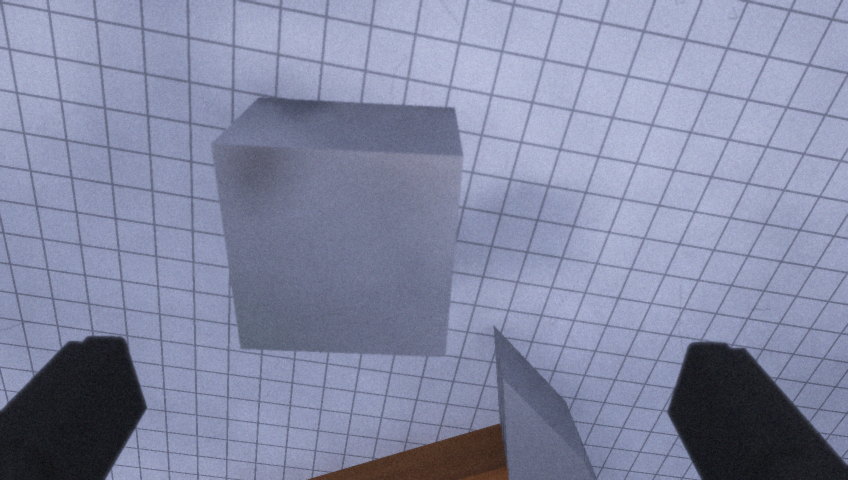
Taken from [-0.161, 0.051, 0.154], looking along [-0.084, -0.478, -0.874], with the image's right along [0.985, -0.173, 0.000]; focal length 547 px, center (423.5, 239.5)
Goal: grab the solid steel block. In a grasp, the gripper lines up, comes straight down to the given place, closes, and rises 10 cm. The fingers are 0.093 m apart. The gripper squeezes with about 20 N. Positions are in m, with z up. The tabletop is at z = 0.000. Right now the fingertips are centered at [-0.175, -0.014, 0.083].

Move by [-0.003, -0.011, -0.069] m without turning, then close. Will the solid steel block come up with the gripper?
Yes.

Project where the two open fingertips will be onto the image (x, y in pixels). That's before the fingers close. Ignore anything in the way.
[250, 238] and [567, 241]

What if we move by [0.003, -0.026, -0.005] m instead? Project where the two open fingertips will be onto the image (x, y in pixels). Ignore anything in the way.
[219, 449] and [676, 454]

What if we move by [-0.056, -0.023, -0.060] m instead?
[84, 316] and [398, 319]

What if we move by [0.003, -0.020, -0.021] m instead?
[234, 372] and [649, 376]

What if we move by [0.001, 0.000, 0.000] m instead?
[143, 372] and [682, 377]

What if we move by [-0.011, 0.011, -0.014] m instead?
[93, 284] and [590, 289]

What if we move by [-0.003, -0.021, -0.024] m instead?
[210, 371] and [616, 375]
